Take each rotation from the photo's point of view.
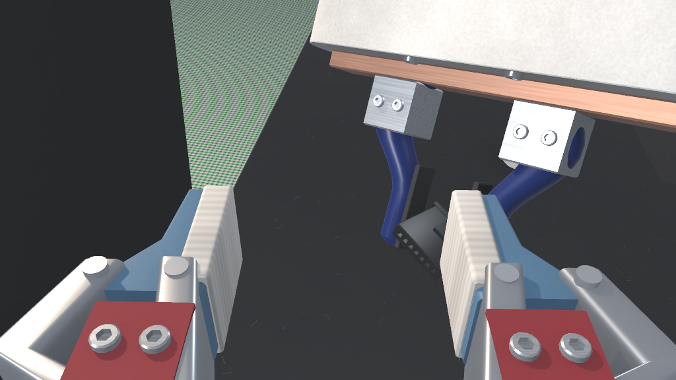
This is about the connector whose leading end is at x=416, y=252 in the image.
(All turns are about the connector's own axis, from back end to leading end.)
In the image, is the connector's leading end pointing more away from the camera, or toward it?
Toward
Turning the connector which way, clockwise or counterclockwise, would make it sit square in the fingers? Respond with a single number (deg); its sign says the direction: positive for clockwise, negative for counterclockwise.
-29.8
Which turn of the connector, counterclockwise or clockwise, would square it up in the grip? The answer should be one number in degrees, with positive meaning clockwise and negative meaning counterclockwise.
-29.8
